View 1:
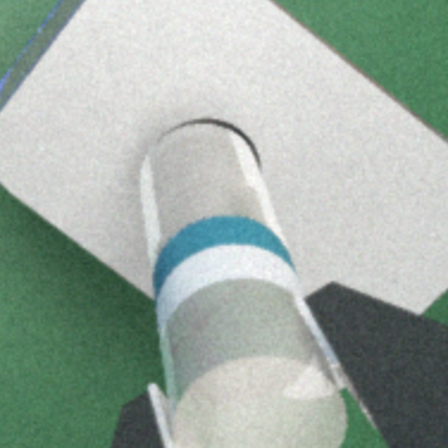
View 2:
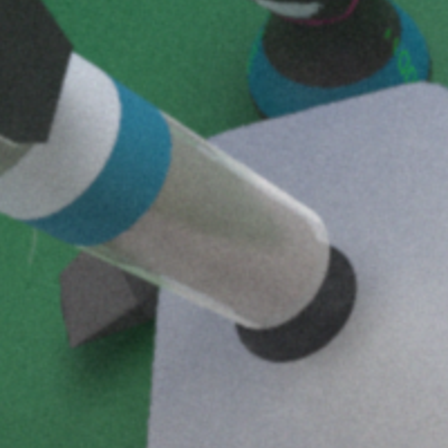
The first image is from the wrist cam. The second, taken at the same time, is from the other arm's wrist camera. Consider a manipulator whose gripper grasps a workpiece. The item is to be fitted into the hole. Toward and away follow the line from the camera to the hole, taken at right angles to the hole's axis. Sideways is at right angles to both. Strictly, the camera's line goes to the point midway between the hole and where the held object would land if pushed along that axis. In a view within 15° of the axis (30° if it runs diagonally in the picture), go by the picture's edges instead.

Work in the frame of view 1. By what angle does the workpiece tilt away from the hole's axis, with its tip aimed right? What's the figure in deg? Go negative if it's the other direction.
+4
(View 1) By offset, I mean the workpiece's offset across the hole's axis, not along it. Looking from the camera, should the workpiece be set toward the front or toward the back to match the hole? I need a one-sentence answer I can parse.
It should be set toward the back.
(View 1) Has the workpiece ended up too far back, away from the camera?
No
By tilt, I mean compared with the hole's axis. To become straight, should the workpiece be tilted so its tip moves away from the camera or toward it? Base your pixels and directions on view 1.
It should be tilted so its tip moves away from the camera.
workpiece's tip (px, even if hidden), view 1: (197, 175)
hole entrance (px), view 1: (202, 174)
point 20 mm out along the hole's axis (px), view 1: (214, 201)
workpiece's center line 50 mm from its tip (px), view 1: (228, 302)
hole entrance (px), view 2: (295, 300)
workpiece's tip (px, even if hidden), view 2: (275, 266)
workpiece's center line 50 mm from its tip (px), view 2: (60, 145)
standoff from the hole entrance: 8 mm
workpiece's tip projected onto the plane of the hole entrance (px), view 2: (296, 286)
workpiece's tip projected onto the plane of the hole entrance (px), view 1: (193, 166)
